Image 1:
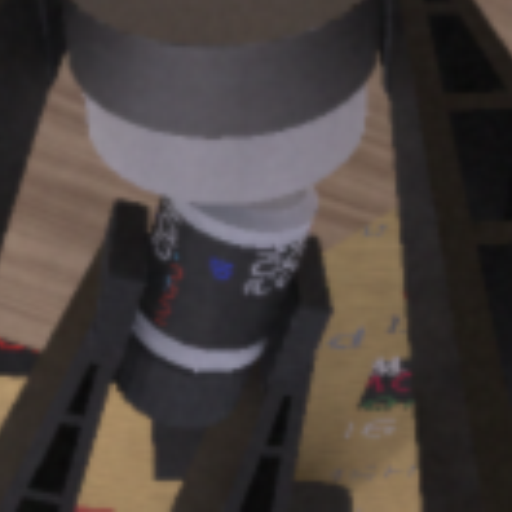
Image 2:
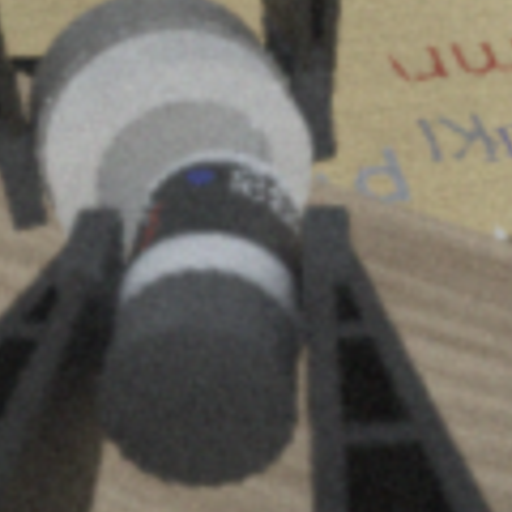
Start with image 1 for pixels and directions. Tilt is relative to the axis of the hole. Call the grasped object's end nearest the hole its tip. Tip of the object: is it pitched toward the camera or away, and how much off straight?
Away, 5.9°
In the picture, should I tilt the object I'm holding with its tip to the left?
Yes
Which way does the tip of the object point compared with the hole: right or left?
Right
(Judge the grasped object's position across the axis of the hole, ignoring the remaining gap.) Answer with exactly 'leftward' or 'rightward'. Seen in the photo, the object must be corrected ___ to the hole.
leftward
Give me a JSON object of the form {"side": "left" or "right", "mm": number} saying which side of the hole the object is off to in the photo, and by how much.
{"side": "right", "mm": 2.5}
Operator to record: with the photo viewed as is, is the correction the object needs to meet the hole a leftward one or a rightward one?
Leftward
